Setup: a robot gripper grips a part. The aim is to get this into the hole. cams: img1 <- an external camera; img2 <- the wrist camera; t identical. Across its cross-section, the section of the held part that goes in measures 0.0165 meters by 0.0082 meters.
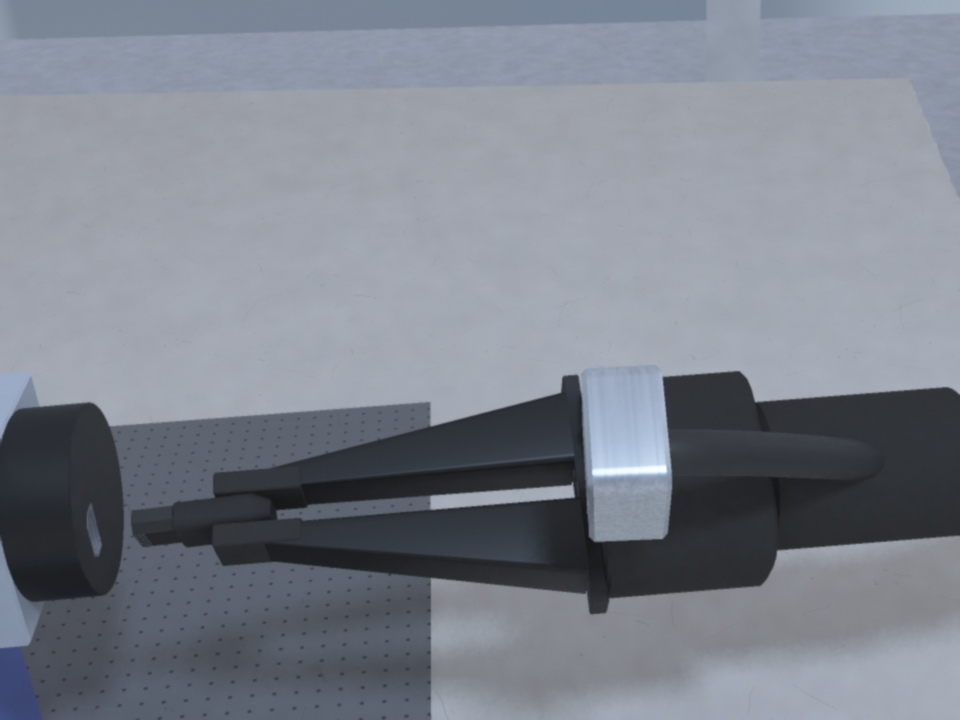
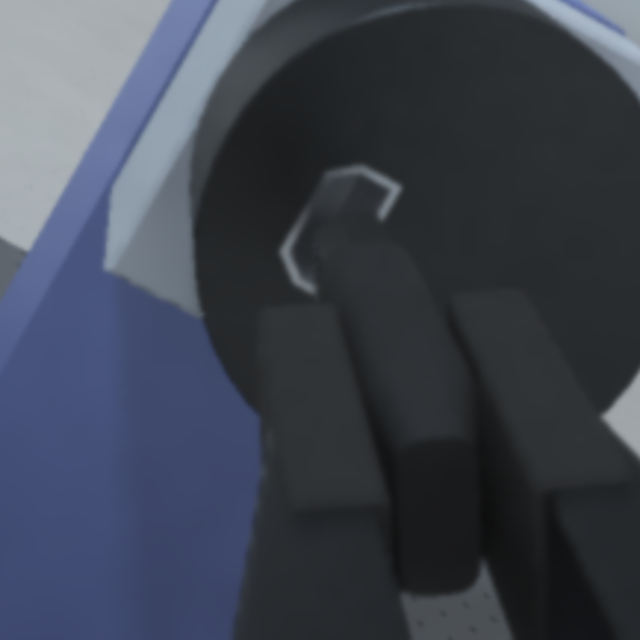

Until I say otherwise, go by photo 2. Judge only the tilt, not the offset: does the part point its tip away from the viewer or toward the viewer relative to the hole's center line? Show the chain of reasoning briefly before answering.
If it were straight, the part would be seen about 27° from end-on
It's seen about 25° from end-on
Its back end leans 27 - 25 = 2° toward the viewer, so its tip points away from the viewer
=> away
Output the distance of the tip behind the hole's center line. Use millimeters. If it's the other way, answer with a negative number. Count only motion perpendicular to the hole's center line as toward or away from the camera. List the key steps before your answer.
Photo 2: tip at (346, 277), hole at (335, 228)
Photo 1: tip at (137, 530), hole at (93, 532)
Let g be the gap along the axis, d the offset away from photo 2's camera, and s the offset to the right in photo 2
s ≈ -0.7 mm
In photo 2 it looks 5.8 mm out along the axis: 0.42 g + 0.91 d = 5.8
In photo 1 it looks 14.7 mm out along the axis: 0.96 g + 0.27 d + 0.03 s = 14.7
Solving: g = 15.6 mm, d = -0.8 mm
=> -0.8
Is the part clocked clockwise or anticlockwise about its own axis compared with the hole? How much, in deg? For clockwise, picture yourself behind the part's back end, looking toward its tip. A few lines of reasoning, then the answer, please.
Across its tip, its midline runs from (313, 280) to (379, 275)
Matched to the hole, that would run from (318, 262) to (374, 292)
So it's rolled about 32° anticlockwise
=> 32° anticlockwise
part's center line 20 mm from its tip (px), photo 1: (194, 523)
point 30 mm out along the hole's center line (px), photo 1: (179, 524)
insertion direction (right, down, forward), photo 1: [-1.00, 0.09, -0.02]
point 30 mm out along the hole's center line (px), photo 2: (374, 341)
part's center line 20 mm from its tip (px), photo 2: (377, 357)
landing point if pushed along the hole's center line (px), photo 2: (329, 225)
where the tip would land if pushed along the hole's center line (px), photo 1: (92, 534)
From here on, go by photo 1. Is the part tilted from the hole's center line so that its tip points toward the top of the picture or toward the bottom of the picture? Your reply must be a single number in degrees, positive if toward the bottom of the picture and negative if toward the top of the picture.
1
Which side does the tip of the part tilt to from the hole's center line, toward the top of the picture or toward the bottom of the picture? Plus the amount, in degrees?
1° down
